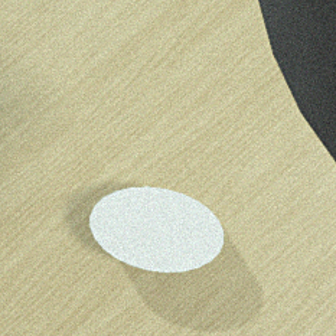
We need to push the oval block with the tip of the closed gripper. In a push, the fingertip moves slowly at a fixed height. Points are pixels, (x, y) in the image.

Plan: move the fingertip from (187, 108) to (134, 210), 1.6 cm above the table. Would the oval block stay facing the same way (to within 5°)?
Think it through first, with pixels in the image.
In the image, it goes mostly down.
The center of mass is at (159, 228).
The push's line passes left of the center of mass.
Pushing down, left of the center of mass, turns it counterclockwise.
Answer: No
